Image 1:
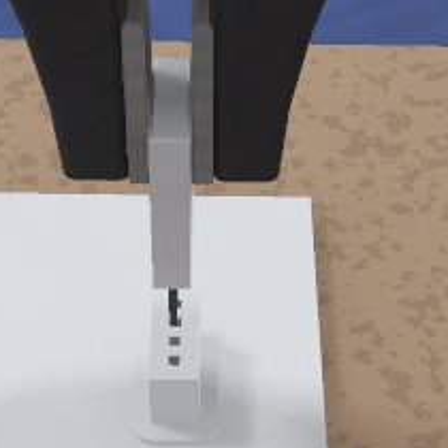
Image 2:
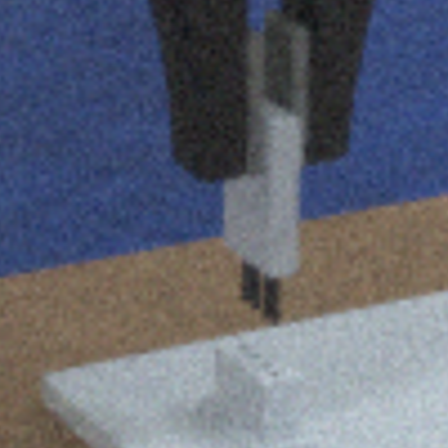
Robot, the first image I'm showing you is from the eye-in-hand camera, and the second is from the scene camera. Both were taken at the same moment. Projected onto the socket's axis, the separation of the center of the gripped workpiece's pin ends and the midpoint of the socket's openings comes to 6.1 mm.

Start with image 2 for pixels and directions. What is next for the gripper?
It's lined up and straight, so slide it straight in.
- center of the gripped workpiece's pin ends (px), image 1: (174, 292)
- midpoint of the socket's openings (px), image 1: (175, 331)
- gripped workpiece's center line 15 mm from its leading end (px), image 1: (172, 184)
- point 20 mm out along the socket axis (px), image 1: (172, 191)
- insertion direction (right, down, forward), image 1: [-0.03, 0.70, 0.72]
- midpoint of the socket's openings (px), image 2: (259, 360)
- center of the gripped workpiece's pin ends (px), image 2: (260, 312)
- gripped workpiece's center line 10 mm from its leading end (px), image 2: (261, 231)
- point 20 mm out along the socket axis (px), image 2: (262, 200)
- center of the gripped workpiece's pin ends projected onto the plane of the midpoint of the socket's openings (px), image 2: (259, 360)
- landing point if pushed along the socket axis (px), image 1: (175, 330)
